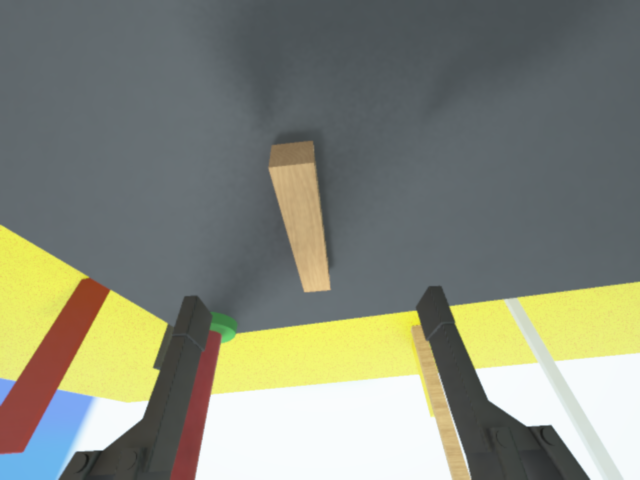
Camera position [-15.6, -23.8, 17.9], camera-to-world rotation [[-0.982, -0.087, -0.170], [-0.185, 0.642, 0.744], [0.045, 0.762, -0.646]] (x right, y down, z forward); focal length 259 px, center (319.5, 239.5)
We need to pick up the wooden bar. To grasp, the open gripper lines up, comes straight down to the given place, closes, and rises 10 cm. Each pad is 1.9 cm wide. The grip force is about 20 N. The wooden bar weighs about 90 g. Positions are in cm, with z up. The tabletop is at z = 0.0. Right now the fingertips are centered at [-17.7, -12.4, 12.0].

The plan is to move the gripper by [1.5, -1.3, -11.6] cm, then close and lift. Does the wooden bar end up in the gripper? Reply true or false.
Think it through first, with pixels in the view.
Open fingertips: [219, 148] and [364, 144]
Their height above the table: 0.5 cm
Way in: clear.
The fingers overlap it by 2.4 cm from their tips.
Width at the pads: 3.1 cm
Once gripped, the pads press on it head-on.
Weight: about 90 g
Center of mass: [307, 233], 8.3 cm horizontally from the middle of where it's gripped
The pads can hold that.
Answer: true
